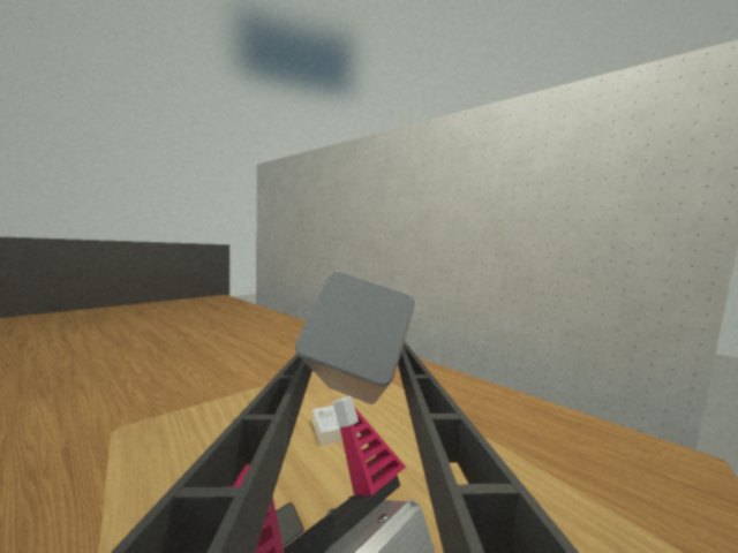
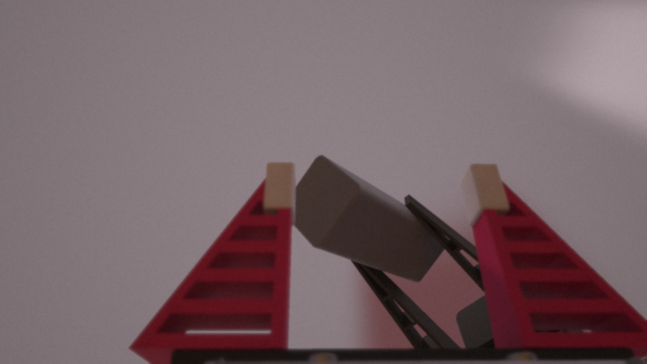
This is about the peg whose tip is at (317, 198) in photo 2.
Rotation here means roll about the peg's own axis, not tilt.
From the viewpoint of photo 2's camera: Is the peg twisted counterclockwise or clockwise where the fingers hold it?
counterclockwise
